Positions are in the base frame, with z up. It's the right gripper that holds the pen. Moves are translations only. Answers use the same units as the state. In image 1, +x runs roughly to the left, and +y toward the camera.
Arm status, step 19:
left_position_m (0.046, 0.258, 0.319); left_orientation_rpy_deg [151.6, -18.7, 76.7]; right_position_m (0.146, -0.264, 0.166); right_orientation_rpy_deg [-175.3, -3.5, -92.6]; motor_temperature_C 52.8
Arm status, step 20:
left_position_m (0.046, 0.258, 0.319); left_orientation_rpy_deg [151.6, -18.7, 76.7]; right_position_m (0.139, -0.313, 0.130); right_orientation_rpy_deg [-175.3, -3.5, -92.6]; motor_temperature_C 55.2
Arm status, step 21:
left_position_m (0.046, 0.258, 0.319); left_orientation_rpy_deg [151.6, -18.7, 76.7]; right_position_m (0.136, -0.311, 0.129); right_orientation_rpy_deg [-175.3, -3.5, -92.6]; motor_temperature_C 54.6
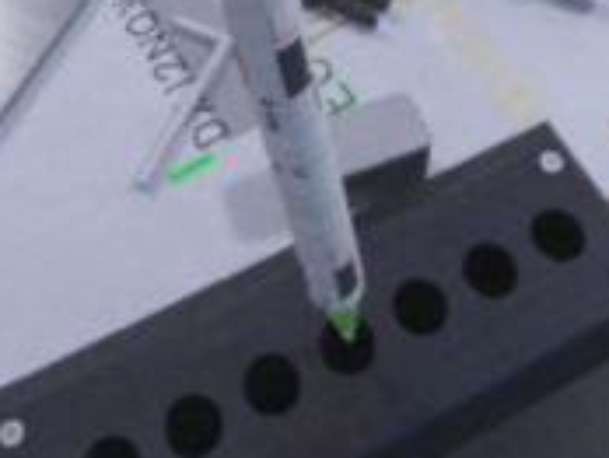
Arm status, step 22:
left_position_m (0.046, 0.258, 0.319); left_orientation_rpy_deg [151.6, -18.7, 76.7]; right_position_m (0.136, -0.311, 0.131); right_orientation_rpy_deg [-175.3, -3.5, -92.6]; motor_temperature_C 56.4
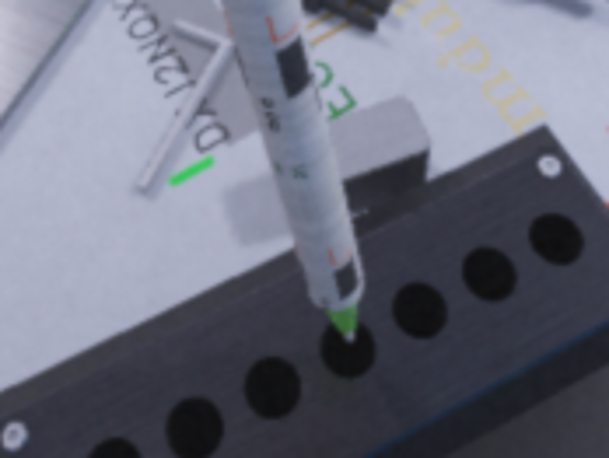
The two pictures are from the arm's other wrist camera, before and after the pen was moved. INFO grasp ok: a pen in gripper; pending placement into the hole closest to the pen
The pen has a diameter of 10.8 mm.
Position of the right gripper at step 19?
(0.146, -0.264, 0.166)
